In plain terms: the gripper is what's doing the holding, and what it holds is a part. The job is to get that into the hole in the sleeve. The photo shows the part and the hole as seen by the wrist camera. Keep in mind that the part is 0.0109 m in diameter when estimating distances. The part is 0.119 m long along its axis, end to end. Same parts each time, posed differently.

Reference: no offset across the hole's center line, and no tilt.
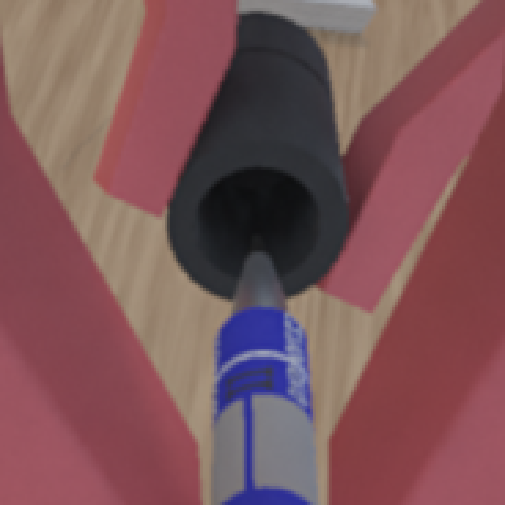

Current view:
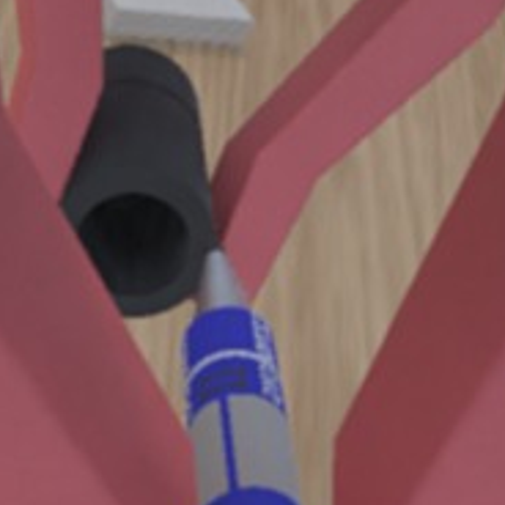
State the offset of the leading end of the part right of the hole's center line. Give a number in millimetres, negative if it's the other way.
11.1

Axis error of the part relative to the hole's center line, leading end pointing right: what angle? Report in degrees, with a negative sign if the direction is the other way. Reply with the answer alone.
0.0

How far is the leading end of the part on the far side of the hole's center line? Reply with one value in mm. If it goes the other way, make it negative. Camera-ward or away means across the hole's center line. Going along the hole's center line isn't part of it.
-9.2

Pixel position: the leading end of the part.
[213, 237]

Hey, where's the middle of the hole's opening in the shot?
[132, 246]

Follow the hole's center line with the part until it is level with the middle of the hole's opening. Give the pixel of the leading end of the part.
[206, 179]

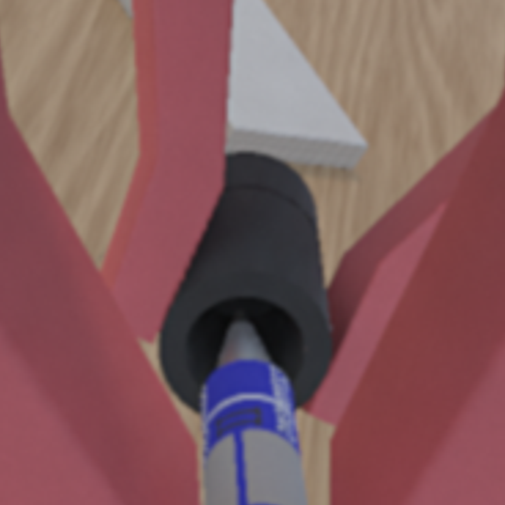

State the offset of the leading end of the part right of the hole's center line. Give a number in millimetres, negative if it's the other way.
-0.6

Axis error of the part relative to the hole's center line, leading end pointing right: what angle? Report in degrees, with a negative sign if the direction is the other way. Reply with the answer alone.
-1.9

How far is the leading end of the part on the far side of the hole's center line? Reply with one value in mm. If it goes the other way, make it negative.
-5.9

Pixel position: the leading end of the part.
[239, 313]

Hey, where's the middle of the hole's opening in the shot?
[244, 351]

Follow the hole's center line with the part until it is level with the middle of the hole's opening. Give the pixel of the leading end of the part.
[239, 312]

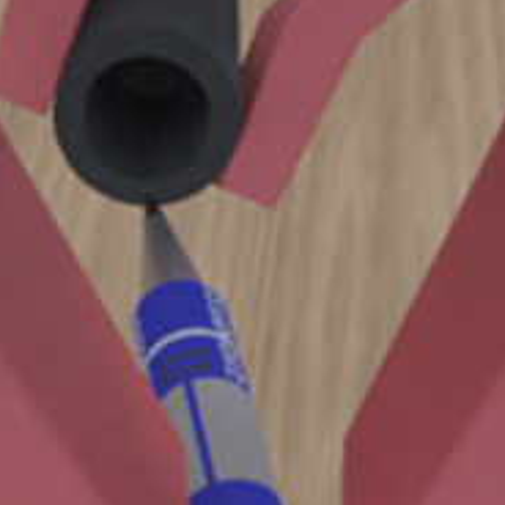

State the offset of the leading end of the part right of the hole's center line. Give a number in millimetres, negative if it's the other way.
1.3

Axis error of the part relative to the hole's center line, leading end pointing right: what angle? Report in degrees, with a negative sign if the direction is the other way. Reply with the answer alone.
-10.6

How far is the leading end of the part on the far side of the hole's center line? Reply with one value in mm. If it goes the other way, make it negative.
6.7

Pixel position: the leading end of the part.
[149, 197]

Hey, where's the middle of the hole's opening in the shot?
[146, 120]

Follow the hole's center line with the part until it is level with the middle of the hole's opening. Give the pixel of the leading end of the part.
[151, 170]

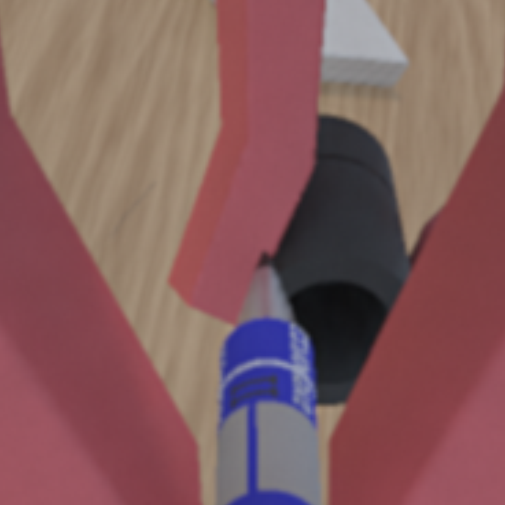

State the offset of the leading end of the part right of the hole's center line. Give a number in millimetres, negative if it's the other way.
-8.1

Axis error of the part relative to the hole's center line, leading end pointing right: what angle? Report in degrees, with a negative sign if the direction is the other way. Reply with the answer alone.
0.5

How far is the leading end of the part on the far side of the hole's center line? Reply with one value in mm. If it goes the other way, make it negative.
-13.2

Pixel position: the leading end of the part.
[264, 254]

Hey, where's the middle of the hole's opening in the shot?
[331, 333]

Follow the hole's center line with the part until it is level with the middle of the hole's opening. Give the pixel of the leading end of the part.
[264, 253]

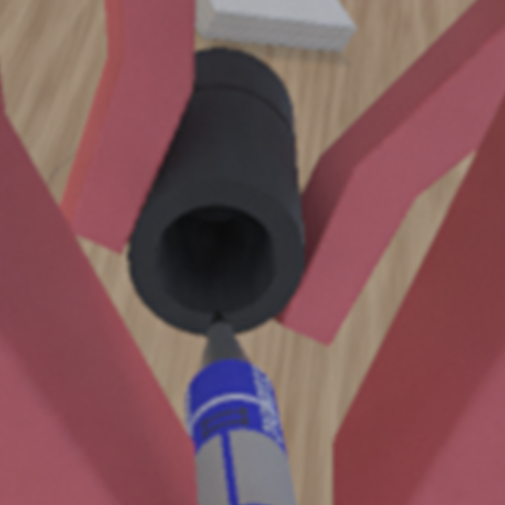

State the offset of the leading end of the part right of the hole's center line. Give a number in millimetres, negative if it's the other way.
0.3

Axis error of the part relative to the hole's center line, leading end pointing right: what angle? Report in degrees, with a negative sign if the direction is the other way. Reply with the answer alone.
-3.6

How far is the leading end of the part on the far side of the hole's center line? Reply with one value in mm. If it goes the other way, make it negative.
5.6

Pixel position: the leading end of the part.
[217, 314]

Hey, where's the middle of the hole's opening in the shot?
[215, 261]

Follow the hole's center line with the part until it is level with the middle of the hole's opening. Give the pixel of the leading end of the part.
[217, 297]

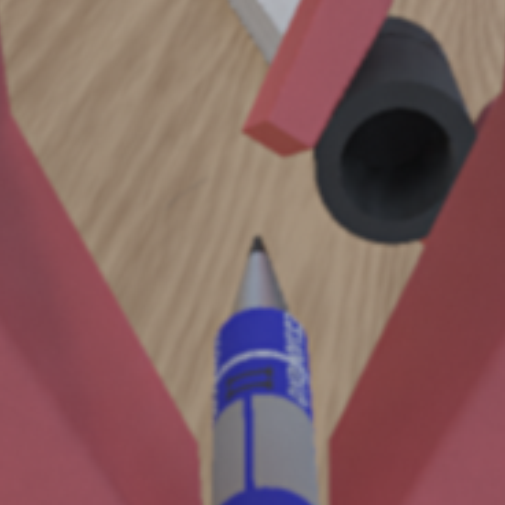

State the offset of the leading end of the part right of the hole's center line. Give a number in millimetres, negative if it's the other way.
-19.7

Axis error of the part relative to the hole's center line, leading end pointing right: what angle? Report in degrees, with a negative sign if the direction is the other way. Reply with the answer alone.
-1.0

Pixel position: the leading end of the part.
[257, 238]

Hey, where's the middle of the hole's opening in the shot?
[396, 165]

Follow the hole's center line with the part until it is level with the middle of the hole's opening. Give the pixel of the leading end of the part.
[261, 172]
